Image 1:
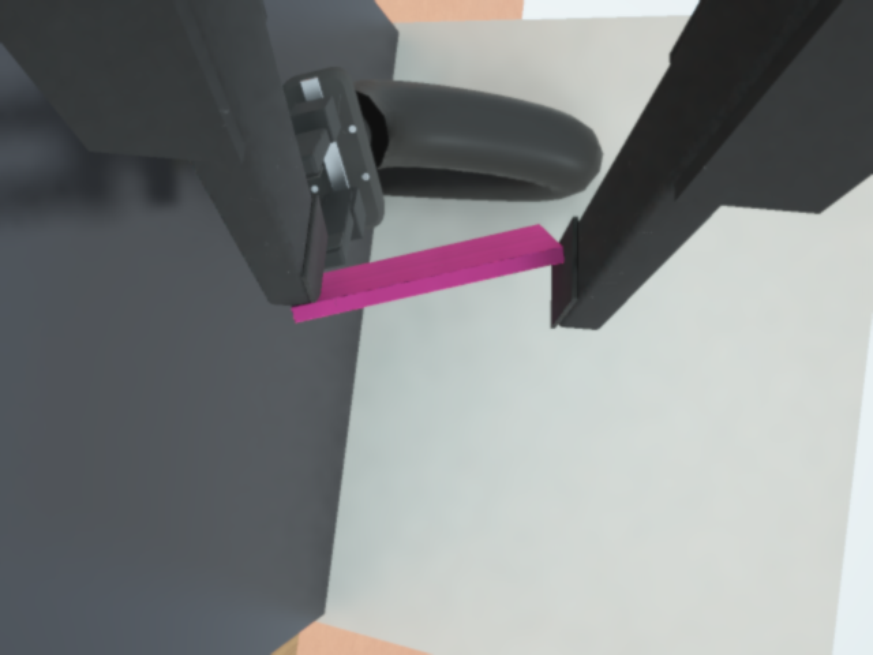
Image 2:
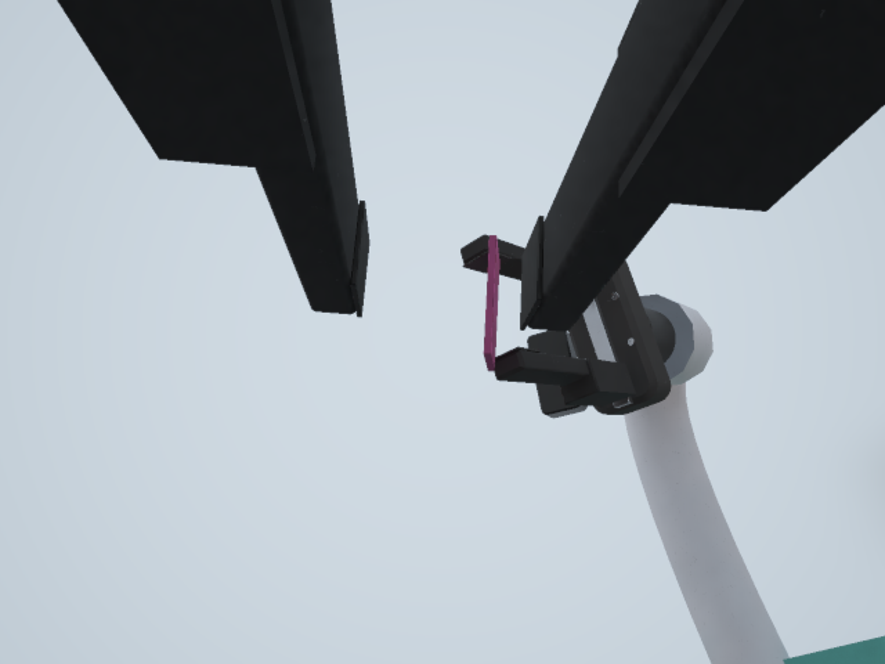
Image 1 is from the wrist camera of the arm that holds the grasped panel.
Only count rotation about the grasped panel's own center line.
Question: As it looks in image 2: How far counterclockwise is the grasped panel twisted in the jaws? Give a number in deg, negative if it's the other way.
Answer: -18
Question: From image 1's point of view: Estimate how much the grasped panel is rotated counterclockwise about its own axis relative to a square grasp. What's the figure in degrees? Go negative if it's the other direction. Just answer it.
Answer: 18
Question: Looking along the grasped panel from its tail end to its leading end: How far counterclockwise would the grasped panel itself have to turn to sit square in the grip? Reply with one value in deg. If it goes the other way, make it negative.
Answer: -18
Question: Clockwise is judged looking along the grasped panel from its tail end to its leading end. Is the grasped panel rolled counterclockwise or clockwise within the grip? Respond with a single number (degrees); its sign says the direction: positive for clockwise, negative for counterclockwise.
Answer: -18
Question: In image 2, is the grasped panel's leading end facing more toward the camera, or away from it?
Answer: toward
